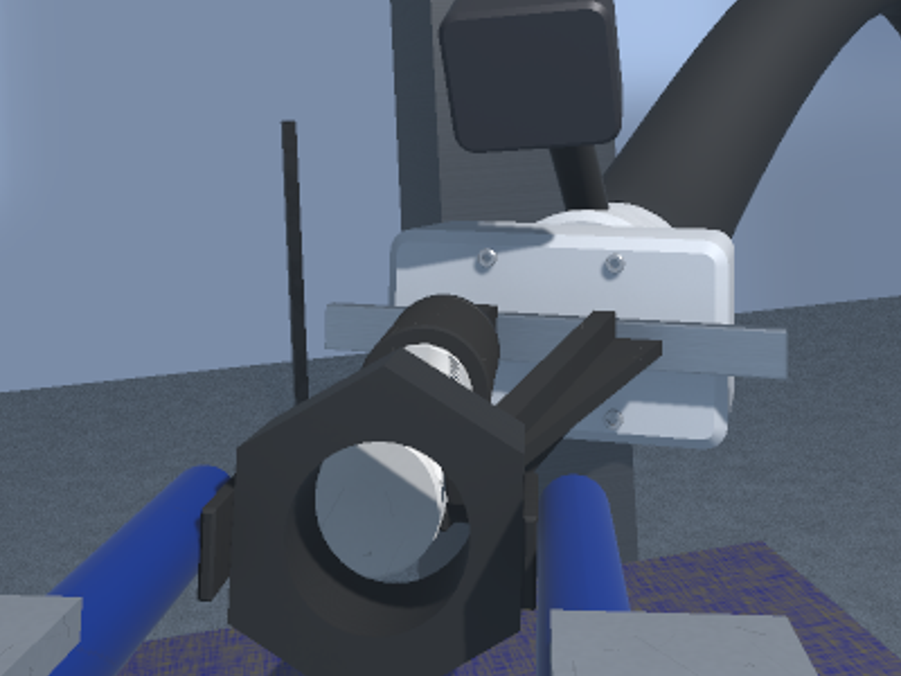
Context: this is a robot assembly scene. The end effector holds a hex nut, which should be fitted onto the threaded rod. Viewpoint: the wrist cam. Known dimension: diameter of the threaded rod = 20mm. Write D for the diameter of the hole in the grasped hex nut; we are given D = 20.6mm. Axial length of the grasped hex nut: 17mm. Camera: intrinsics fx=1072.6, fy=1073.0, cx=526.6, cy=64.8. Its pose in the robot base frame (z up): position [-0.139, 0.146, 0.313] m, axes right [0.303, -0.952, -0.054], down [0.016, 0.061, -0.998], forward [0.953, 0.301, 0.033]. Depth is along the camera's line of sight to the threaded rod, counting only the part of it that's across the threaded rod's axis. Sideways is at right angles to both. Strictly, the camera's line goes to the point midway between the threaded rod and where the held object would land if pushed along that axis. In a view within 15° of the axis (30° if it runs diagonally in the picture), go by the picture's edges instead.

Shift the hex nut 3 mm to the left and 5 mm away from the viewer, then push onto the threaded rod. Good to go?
No. Swing the hex nut's tail end 2.7 degrees away from the viewer, pivoting on its leading end. Then make that move, and slide it straight on.
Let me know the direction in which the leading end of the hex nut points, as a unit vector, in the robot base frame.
[0.95, 0.30, -0.10]
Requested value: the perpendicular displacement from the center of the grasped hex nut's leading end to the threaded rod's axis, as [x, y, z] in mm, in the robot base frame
[-1.6, 4.7, -3.6]
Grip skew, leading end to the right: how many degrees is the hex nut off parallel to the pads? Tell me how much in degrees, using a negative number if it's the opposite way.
-0.2
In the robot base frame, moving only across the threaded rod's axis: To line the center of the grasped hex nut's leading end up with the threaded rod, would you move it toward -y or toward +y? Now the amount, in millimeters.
5 mm +y
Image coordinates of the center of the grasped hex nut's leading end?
(396,497)
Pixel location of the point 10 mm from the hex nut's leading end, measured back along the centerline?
(385,519)
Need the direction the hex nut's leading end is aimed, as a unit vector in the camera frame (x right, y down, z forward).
[0.01, 0.13, 0.99]
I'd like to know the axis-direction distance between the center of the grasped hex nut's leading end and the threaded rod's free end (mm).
9
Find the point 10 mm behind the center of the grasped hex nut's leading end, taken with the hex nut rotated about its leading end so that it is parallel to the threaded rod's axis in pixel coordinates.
(385,524)
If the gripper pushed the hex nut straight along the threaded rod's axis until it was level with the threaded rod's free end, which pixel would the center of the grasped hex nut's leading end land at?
(405,476)
